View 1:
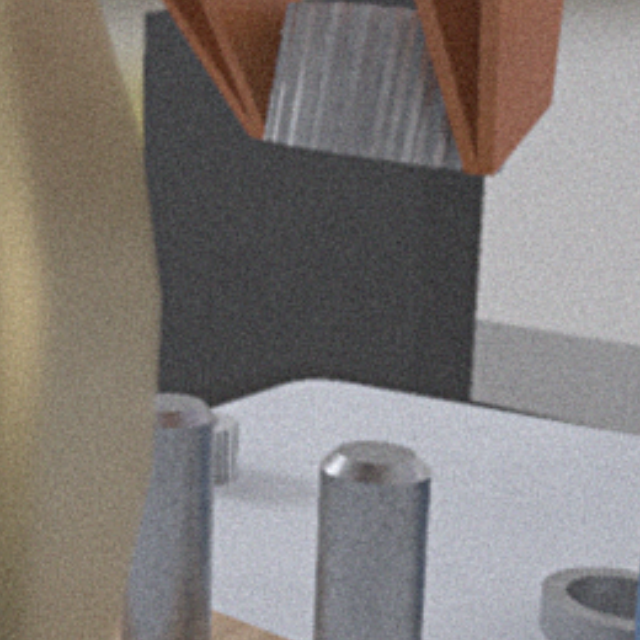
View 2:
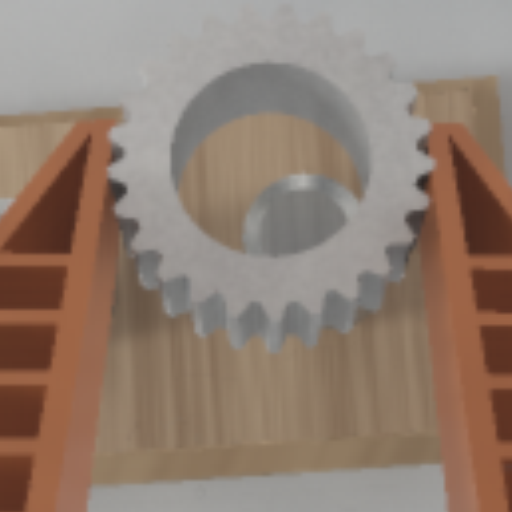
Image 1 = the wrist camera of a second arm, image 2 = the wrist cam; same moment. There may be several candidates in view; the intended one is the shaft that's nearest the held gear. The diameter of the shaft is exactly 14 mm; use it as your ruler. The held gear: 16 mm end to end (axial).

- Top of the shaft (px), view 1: x=375, y=451
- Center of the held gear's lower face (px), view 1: x=380, y=155
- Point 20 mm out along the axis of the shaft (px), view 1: x=383, y=298
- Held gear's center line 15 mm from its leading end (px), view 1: x=404, y=28
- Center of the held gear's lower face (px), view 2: x=270, y=202
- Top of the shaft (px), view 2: x=304, y=233
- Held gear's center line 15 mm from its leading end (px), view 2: x=270, y=161
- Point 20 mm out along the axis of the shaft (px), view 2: x=287, y=207
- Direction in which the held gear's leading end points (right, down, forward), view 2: [0.00, 0.26, 0.96]
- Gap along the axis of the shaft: 38 mm
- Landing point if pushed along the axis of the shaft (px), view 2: x=304, y=252
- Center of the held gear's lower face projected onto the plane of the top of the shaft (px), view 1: x=366, y=455

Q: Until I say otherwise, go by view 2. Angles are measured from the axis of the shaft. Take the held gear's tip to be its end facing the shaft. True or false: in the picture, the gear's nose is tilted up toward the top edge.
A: False

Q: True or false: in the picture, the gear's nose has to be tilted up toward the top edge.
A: True

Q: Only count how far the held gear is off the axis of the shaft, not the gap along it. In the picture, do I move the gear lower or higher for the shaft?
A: Move it higher in the picture.

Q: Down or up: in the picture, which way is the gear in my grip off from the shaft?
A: down

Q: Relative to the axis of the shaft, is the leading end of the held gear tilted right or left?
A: Left

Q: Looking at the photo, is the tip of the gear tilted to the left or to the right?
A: To the left.

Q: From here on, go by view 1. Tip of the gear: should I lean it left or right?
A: Right.
